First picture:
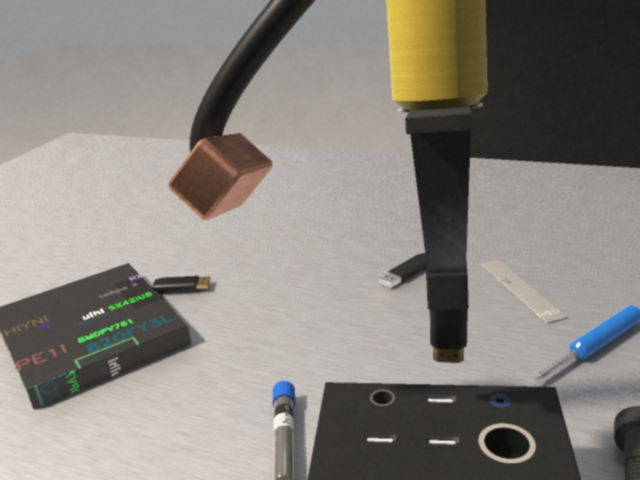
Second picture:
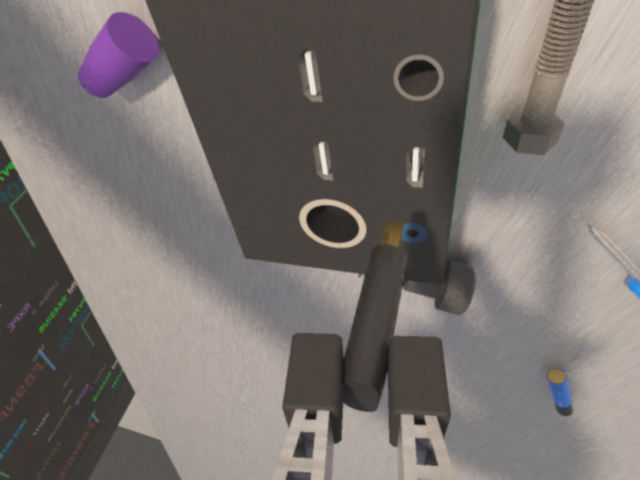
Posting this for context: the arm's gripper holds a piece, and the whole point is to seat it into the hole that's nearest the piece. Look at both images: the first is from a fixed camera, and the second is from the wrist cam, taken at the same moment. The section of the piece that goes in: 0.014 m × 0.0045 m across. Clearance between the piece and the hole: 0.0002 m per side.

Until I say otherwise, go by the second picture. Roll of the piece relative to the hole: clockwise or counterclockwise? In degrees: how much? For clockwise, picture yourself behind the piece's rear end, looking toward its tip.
Clockwise, 2 degrees

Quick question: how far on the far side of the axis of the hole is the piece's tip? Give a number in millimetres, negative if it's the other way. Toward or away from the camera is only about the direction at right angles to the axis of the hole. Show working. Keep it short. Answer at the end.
The second picture: tip at (393, 238), hole at (414, 168)
The first picture: tip at (448, 360), hole at (440, 399)
Let g be the gap along the axis, d the offset away from the second picture's camera, and s the offset to the right in the second picture
s ≈ -1.8 mm
In the second picture it looks 18.8 mm out along the axis: 0.64 g + 0.77 d + 0.01 s = 18.8
In the first picture it looks 3.6 mm across the axis (right is positive): 0.99 d + 0.1 s = 3.6
Solving: g = 24.8 mm, d = 3.8 mm
Answer: 3.8

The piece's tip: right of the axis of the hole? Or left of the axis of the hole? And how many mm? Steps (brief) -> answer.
Tip at (393, 238), hole at (414, 168)
Gap along the axis ≈ 25.1 mm
Pushed straight in, it lands at (406, 176)
Its miss has a component of 6.4 px left
Scale that way ≈ 3.46 px/mm
Offset = 6.4 / 3.46 = 1.8 mm
Answer: Left, 1.8 mm
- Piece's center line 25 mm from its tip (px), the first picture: (448, 314)
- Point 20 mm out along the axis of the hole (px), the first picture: (440, 365)
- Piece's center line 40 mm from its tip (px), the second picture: (362, 381)
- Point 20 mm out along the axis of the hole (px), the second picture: (405, 216)
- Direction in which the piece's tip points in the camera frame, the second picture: [0.26, -0.73, 0.63]
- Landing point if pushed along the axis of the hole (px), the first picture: (448, 402)
